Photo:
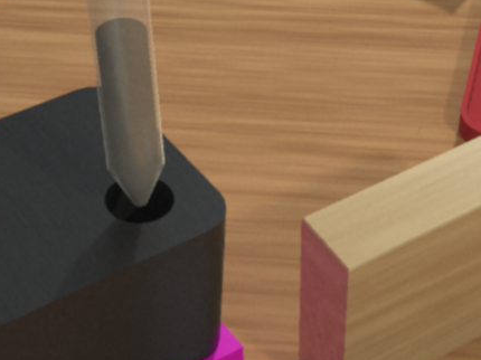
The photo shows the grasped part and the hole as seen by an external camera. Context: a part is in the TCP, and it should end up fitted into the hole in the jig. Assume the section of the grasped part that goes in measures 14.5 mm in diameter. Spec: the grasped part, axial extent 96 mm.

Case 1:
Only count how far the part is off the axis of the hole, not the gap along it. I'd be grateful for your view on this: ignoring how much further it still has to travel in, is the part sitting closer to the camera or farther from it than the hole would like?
closer

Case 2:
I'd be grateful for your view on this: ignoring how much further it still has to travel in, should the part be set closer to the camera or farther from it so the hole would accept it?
farther

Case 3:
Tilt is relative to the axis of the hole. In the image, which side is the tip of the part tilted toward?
Right

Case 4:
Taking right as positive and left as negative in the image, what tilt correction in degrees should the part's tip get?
-5°

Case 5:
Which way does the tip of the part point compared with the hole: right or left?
Right

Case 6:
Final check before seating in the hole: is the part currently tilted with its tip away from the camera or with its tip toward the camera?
It is tilted with its tip 3° toward the camera.

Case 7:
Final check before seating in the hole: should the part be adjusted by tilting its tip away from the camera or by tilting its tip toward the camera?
It should be adjusted by tilting its tip 3° away from the camera.
